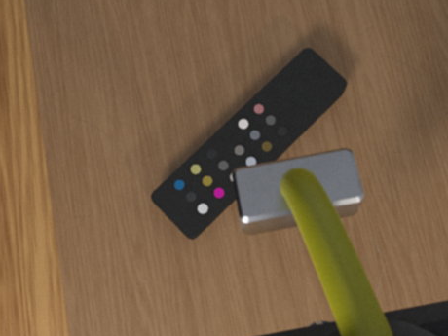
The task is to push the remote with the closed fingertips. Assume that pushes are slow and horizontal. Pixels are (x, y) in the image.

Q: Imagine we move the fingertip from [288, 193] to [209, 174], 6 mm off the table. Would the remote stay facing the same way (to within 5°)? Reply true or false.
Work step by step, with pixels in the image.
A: In the image, it goes mostly left.
The center of mass is at [251, 141].
The push's line passes below the center of mass.
Pushing left, below the center of mass, turns it clockwise.
Answer: false
